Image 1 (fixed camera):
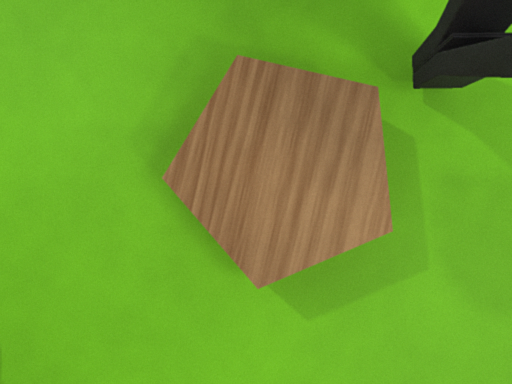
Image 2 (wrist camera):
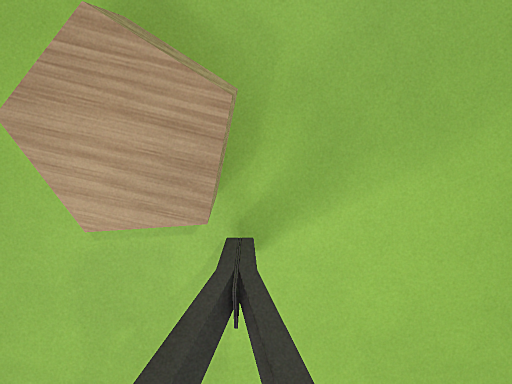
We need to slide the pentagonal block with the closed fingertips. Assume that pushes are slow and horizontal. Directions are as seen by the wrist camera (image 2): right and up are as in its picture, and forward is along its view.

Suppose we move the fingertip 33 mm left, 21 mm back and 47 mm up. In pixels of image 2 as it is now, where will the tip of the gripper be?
[164, 159]

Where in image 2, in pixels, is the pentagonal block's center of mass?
[137, 135]

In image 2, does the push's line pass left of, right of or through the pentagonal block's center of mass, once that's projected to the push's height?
Through it

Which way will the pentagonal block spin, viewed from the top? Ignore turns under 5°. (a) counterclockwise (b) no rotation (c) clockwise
b
